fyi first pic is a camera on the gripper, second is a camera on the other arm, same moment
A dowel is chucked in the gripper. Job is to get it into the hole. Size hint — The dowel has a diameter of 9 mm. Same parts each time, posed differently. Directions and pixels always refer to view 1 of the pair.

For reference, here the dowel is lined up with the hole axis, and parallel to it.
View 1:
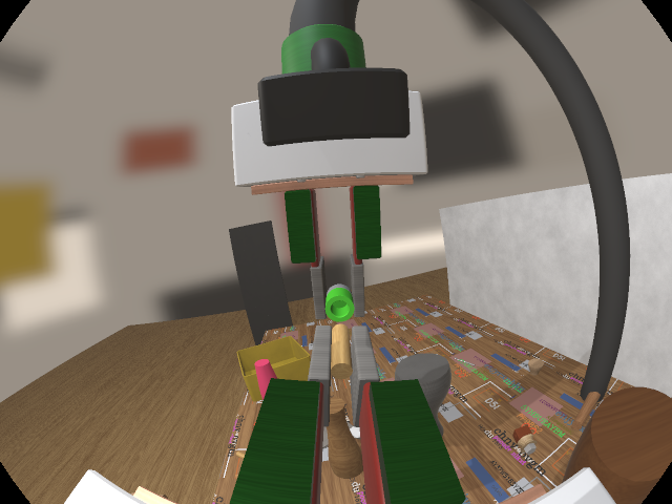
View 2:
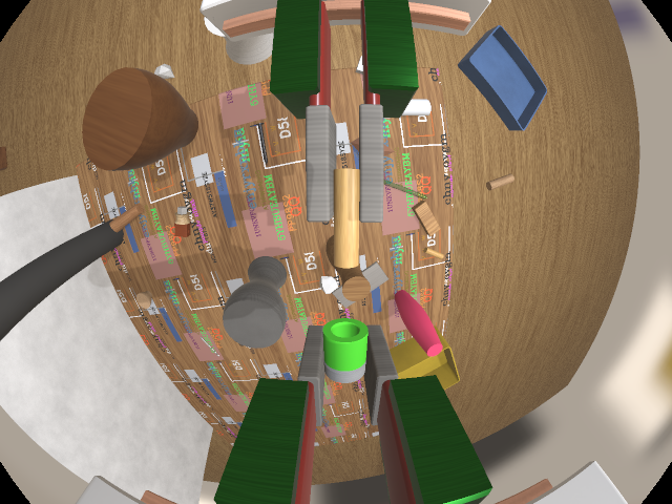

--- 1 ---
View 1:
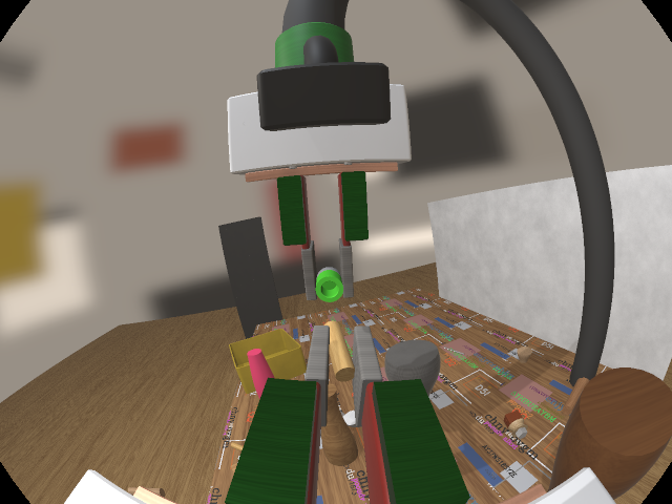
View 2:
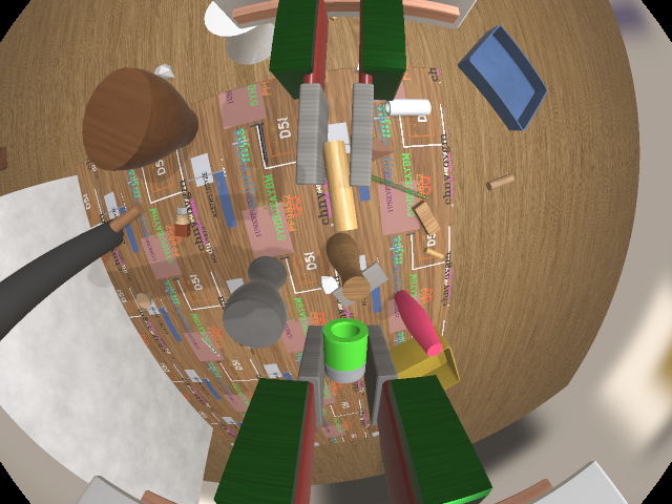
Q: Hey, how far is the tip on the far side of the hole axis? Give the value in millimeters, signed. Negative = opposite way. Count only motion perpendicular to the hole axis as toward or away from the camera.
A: +6
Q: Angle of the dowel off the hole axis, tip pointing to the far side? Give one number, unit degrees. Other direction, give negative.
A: -7
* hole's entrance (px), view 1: [329, 289]
